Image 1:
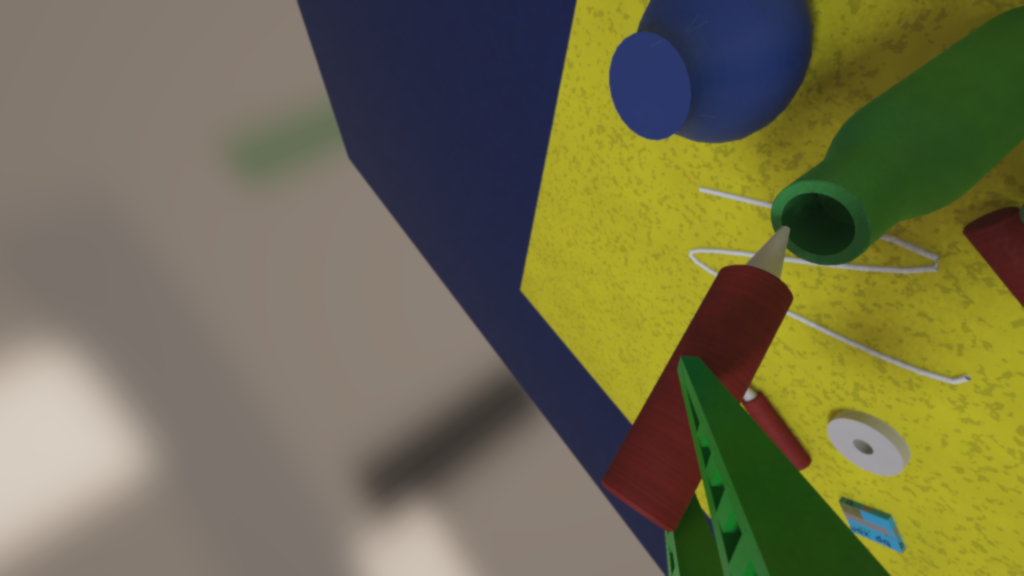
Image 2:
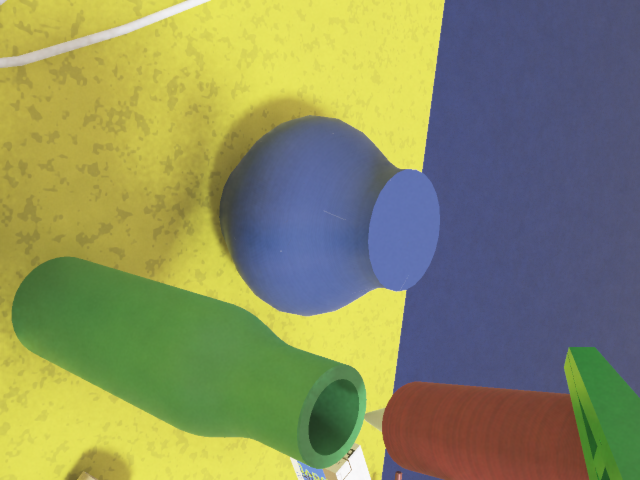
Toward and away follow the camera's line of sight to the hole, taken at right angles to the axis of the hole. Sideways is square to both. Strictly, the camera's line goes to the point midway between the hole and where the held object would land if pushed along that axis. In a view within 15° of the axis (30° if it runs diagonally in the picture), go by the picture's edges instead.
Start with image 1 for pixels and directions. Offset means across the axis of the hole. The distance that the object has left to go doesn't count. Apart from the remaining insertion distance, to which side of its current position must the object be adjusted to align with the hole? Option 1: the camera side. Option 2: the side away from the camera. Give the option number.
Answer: 1
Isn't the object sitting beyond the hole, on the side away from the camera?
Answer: Yes
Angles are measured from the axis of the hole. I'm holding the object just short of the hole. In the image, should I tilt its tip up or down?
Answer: Down
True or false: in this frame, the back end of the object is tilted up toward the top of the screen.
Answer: False
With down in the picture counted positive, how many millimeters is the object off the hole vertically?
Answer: -4 mm
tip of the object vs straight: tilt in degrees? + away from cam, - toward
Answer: -13°
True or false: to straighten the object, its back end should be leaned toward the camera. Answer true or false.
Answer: true
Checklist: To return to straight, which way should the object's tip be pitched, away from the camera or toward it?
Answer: The tip should be pitched 13° away from the camera.
